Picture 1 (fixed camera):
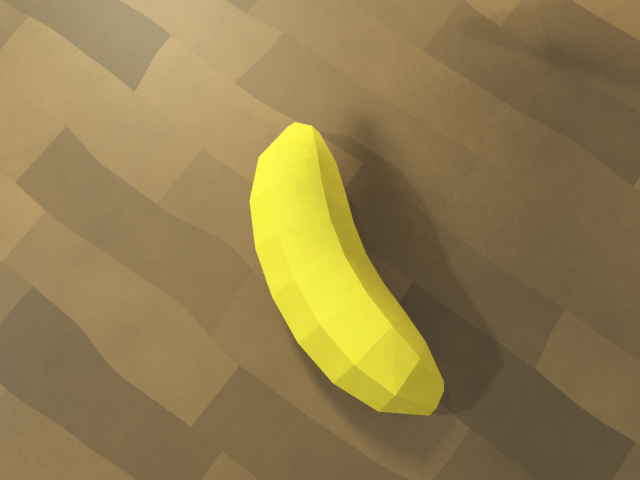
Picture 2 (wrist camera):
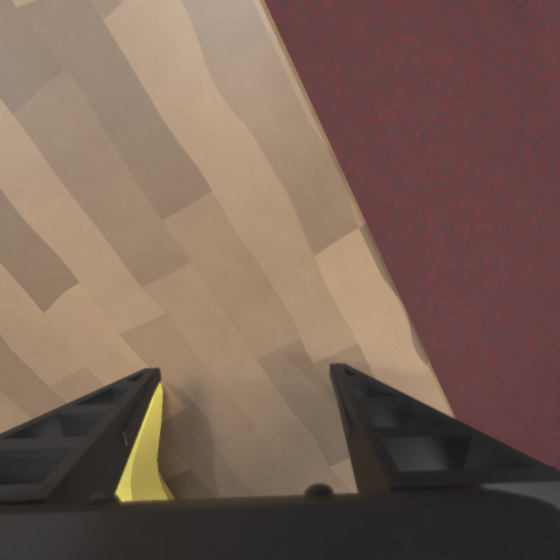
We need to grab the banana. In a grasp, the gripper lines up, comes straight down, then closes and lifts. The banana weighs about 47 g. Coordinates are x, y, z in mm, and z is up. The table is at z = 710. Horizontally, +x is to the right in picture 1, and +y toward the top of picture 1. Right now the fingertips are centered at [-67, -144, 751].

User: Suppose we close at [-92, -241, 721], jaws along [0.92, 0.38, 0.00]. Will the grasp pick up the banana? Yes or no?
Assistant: Yes
